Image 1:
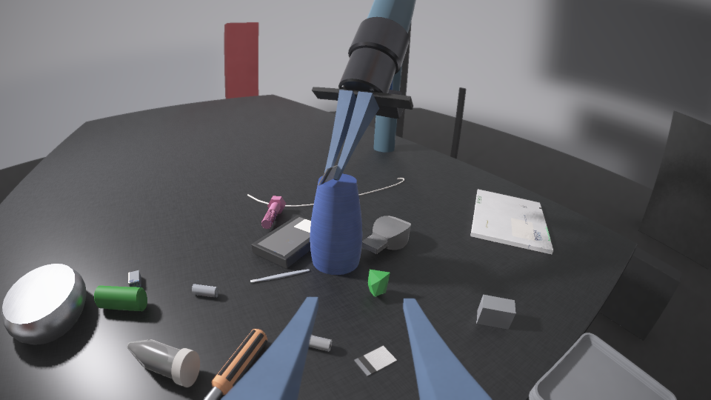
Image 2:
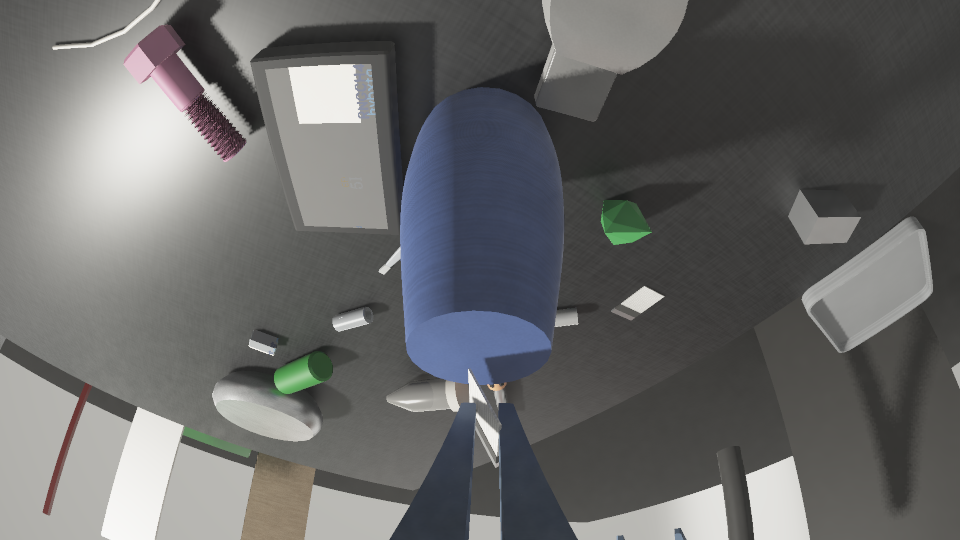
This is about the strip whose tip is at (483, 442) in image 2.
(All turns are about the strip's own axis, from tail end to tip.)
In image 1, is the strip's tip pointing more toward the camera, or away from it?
Toward
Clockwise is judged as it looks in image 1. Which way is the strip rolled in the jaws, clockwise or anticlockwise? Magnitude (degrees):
Clockwise, 26.2°
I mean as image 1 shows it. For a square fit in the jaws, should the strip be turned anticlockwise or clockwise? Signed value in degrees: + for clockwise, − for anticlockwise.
-26.2
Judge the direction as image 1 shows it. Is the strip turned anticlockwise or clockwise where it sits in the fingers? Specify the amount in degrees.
Clockwise, 26.2°
